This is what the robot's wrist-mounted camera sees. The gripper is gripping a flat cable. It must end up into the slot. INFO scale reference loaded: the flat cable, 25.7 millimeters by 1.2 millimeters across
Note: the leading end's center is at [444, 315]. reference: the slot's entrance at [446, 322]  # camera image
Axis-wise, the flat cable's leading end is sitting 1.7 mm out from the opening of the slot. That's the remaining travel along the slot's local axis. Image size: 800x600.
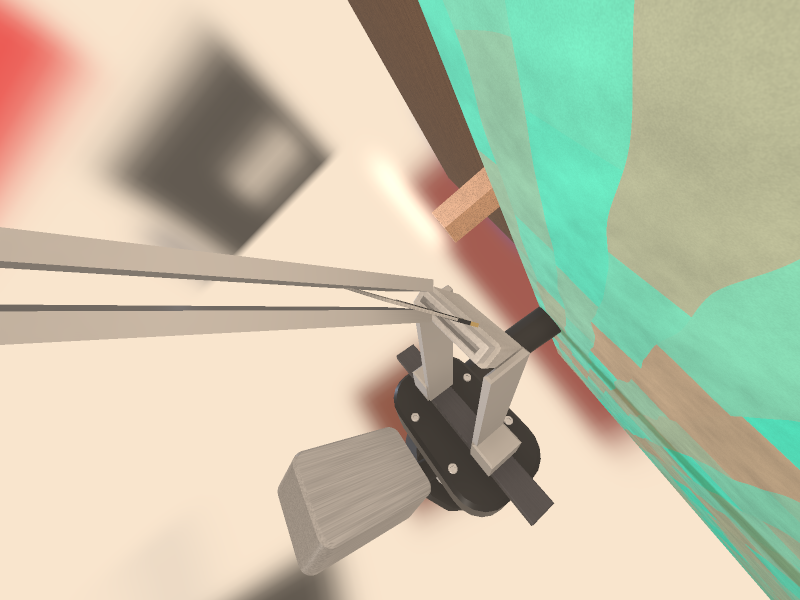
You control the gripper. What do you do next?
Tilt the flat cable's rear end 3° down in the image and 6° toward the camera, pivoting on its leading end. Turn it 23° clockwise, as seen from its rear end. Move the flat cable 2.1 mm down in the image. Then push it straight in.
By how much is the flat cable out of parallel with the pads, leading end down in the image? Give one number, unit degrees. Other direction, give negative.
10
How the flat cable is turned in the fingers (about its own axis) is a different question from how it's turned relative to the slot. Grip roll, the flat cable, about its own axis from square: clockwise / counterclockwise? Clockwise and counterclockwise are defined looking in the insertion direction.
Clockwise
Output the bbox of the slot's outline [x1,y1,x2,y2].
[419, 295, 478, 353]
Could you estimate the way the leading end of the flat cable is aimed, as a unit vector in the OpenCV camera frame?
[0.71, 0.20, 0.67]
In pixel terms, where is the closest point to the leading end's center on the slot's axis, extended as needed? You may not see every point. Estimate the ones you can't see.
[443, 321]
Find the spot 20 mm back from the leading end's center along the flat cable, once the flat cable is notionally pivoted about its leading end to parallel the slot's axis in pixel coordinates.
[403, 307]
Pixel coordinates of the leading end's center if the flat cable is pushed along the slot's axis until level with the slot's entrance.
[447, 315]
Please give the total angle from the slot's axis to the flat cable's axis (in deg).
7°
